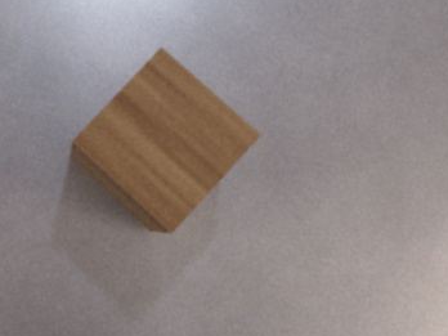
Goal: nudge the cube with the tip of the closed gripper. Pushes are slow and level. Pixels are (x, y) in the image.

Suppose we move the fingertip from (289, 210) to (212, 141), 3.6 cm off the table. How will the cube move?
It slides, and turns counterclockwise by about 20° (seen from above).
